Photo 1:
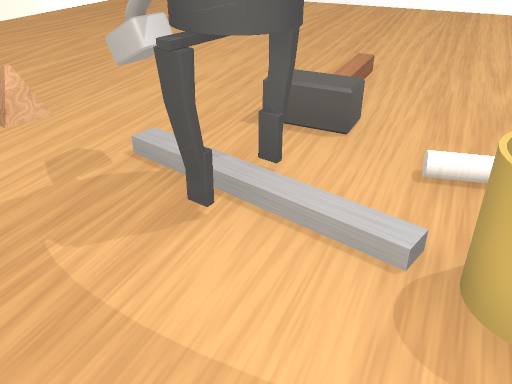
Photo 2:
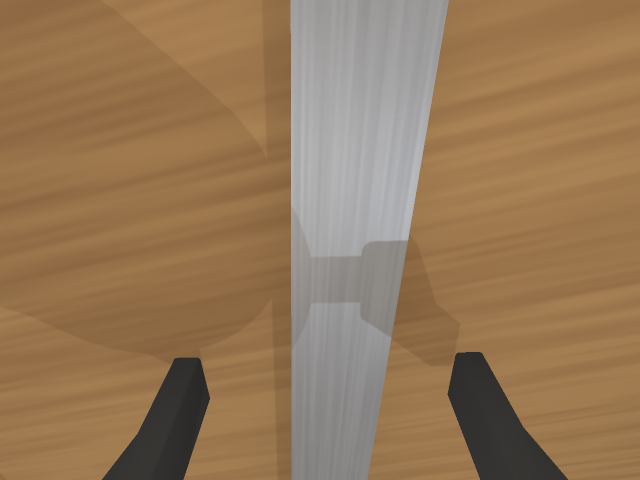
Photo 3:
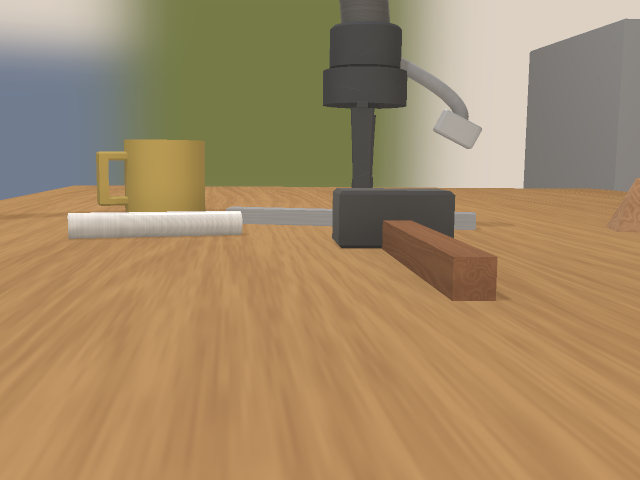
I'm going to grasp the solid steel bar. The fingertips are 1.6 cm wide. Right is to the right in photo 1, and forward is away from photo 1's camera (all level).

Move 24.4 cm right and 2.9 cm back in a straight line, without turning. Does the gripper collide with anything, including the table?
Yes
